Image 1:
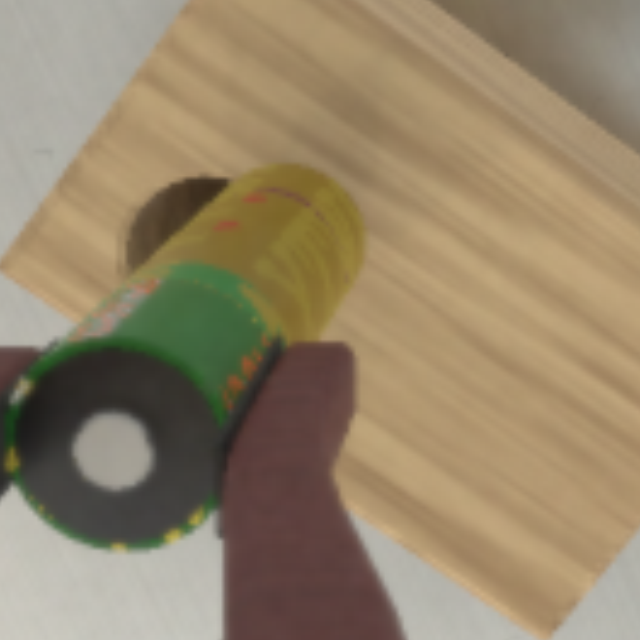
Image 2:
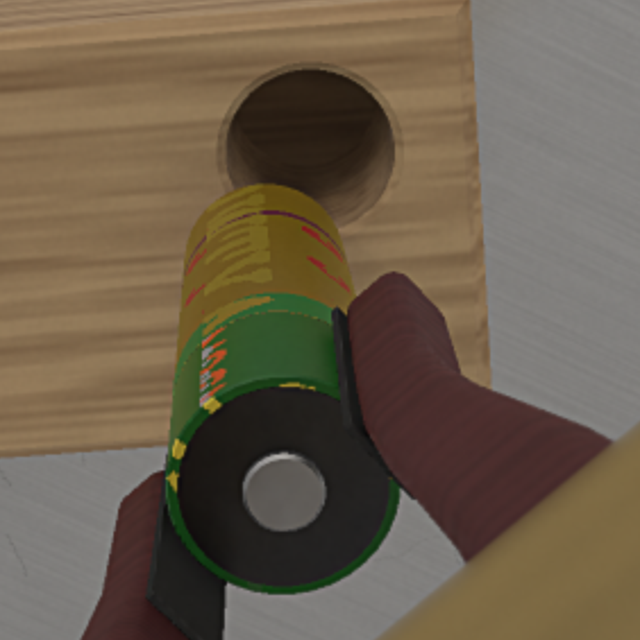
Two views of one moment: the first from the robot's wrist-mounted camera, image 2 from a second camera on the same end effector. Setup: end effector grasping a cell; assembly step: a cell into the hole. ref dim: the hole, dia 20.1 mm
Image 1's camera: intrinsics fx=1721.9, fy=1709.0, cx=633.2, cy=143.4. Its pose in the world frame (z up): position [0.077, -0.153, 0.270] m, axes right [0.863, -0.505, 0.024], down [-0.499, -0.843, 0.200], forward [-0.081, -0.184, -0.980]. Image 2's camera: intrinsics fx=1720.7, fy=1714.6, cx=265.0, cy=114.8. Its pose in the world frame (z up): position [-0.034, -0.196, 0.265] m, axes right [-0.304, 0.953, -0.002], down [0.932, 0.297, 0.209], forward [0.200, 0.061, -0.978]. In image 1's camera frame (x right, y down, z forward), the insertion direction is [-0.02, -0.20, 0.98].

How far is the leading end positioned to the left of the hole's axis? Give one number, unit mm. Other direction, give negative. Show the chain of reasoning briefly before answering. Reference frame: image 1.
Leading end at x=288, y=239, hole at x=207, y=258
Gap along the axis ≈ 7.7 mm
Pushed straight in, it lands at x=299, y=223
Its miss has a component of 93.3 px right
Scale that way ≈ 8.36 px/mm
Offset = 93.3 / 8.36 = 11.2 mm
Answer: -11.2

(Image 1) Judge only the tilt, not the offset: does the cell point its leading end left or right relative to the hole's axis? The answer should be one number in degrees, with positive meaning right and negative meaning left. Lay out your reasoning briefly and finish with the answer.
Leading end at x=288, y=239
50 mm back along its center line: x=169, y=383
If it were straight, that would be at x=189, y=383
The difference has a component of 19.6 px left
At about 11.53 px/mm, that's 19.6 / 11.53 = 1.7 mm
Its back end leans asin(1.7 / 50) = 2° that way, so its leading end points right
Answer: 2

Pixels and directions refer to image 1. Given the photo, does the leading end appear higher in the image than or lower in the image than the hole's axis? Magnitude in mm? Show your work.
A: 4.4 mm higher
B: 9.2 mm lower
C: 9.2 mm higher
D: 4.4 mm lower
Leading end at x=288, y=239, hole at x=207, y=258
Gap along the axis ≈ 7.7 mm
Pushed straight in, it lands at x=299, y=223
Its miss has a component of 35.4 px toward the top of the picture
Scale that way ≈ 8.0 px/mm
Offset = 35.4 / 8.0 = 4.4 mm
Answer: A
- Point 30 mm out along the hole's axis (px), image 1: x=144, y=335
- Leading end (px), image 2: x=264, y=260
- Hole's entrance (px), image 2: x=310, y=154
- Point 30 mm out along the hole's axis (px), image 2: x=317, y=223
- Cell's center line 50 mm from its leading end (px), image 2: x=277, y=418
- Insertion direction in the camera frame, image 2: [0.00, -0.21, 0.98]
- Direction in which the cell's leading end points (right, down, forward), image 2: [-0.02, -0.19, 0.98]
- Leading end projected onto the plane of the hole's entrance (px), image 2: x=264, y=242

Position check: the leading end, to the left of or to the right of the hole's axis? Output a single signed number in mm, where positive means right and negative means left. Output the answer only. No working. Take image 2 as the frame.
-5.3

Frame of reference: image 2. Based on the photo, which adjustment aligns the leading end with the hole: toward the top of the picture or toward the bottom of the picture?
Up

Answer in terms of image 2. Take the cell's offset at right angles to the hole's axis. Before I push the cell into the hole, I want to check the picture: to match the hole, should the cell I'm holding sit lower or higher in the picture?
higher

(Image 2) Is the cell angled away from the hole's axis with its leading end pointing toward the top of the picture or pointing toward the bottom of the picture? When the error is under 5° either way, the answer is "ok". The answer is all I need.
ok

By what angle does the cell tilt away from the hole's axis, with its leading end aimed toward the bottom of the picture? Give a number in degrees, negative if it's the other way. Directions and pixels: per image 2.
1
